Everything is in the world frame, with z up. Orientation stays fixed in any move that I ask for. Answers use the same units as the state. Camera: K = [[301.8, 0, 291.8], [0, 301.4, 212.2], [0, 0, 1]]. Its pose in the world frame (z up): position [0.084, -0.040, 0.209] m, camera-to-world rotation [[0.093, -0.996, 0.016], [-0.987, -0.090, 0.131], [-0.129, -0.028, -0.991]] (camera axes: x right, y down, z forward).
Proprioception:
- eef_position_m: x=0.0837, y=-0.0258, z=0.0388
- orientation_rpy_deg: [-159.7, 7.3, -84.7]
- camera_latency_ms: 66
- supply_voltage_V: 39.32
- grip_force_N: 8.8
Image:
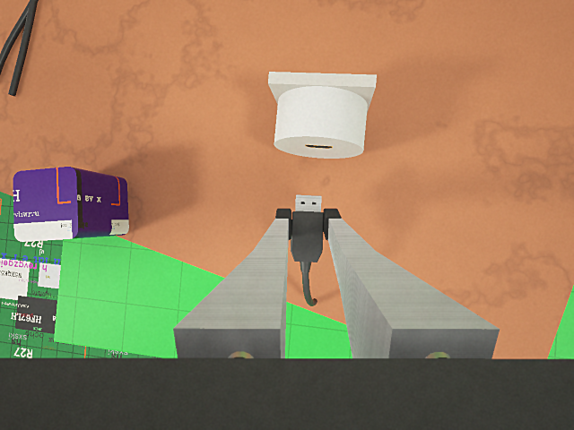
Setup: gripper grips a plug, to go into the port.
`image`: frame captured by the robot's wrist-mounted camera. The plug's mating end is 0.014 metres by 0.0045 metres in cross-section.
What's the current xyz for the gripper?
x=0.0837, y=-0.0258, z=0.0388
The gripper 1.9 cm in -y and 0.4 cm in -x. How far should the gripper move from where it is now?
x=-0.0040, y=-0.0190, z=0.0000
